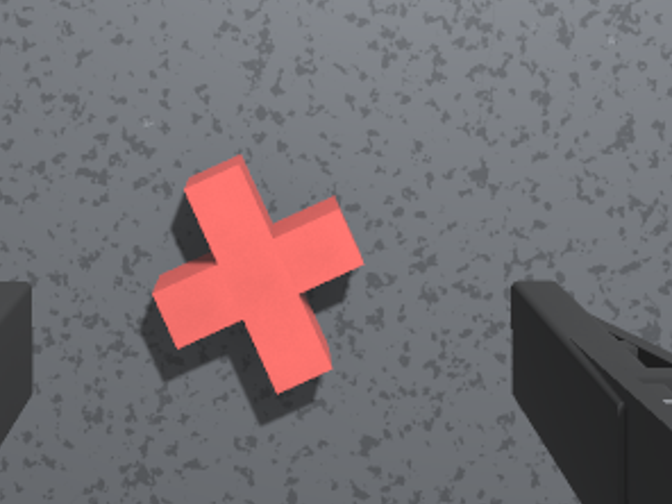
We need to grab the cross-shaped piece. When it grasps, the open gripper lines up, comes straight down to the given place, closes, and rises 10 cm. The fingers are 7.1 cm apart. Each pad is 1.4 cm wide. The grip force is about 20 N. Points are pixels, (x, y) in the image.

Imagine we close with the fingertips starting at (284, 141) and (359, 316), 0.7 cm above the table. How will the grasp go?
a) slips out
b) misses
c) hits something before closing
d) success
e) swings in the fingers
d
